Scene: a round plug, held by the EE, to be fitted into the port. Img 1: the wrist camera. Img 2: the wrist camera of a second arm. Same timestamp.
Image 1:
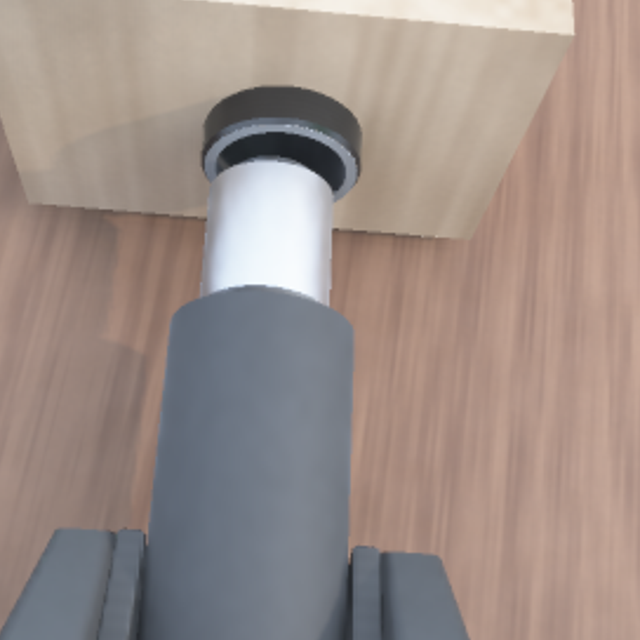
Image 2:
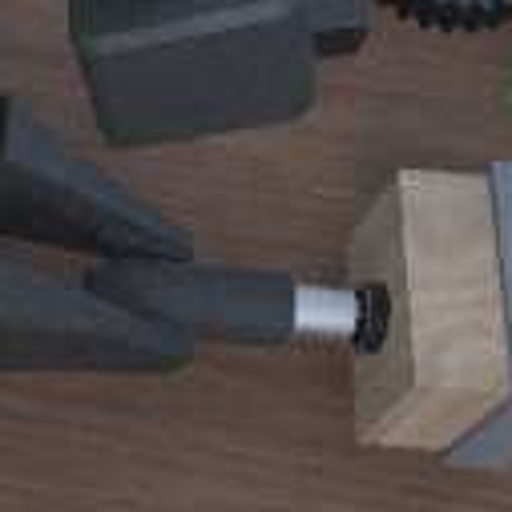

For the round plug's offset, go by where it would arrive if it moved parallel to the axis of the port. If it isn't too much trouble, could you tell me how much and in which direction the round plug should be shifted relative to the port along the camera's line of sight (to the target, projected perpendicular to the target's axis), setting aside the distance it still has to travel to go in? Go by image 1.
1.3 mm toward the camera

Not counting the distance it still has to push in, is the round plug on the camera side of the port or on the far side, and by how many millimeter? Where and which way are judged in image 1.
On the far side, 1.3 mm.

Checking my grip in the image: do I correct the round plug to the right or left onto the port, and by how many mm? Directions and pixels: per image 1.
Right, 0.6 mm

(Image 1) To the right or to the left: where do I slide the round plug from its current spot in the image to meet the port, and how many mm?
To the right, 0.6 mm

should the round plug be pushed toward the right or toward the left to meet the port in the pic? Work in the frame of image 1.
toward the right
